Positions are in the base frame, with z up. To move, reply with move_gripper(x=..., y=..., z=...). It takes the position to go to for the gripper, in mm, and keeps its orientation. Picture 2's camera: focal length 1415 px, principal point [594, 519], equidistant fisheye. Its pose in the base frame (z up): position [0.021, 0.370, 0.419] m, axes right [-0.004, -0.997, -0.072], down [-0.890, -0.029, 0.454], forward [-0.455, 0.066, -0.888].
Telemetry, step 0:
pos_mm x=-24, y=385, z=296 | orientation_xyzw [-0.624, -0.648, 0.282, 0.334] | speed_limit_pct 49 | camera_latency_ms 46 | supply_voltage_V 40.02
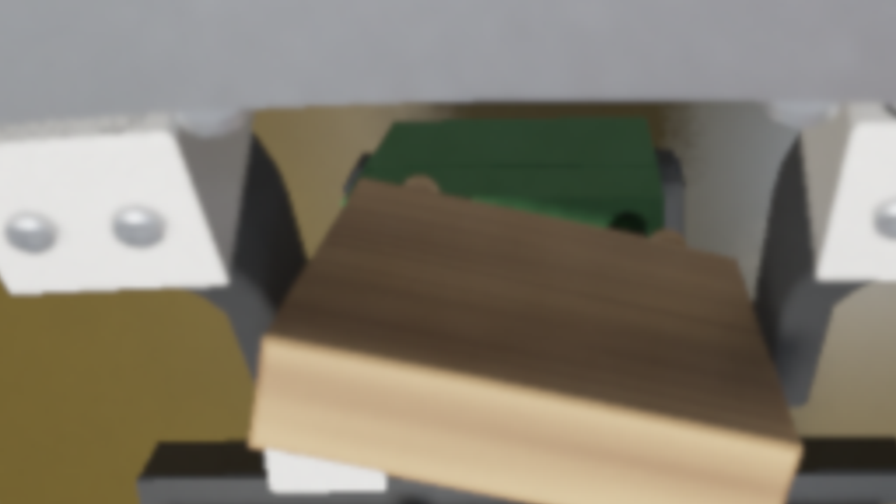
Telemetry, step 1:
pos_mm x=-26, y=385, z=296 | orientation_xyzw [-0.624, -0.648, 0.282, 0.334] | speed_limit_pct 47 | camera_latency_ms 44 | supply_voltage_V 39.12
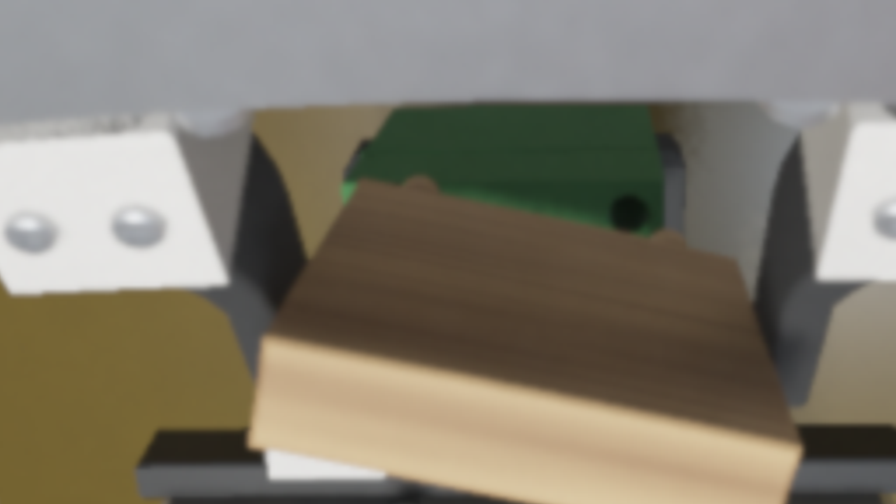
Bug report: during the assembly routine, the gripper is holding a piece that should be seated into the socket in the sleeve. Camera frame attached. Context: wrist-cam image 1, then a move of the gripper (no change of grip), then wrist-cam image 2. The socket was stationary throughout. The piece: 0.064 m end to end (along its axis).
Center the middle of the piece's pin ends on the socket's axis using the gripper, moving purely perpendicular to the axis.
move_gripper(x=-26, y=390, z=296)
